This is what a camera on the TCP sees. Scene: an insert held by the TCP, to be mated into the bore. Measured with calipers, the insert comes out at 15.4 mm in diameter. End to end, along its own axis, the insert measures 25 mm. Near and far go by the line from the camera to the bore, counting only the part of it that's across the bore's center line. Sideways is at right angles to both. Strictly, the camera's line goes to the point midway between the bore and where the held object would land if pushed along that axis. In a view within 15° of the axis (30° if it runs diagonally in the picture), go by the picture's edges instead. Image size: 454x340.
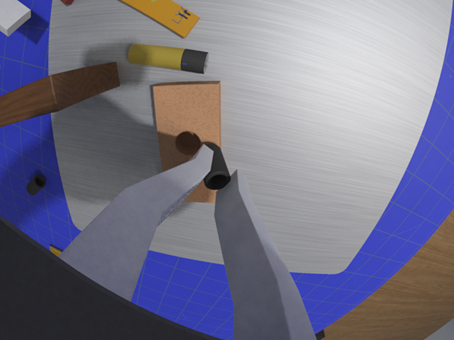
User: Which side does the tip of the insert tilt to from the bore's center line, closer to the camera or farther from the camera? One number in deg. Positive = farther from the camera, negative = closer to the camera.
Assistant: -9

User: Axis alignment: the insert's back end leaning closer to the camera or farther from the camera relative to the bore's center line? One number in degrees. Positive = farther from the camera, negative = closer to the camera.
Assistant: 9

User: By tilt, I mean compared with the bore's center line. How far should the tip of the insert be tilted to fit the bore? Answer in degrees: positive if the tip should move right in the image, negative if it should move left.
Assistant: +23°

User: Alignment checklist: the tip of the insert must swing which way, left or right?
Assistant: right
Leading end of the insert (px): (209, 153)
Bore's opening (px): (187, 144)
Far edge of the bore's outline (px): (183, 154)
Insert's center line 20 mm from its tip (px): (216, 175)
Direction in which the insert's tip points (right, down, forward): [-0.24, -0.70, 0.67]
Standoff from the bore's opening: 3.4 mm
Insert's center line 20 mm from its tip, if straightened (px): (204, 168)
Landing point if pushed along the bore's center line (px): (210, 151)
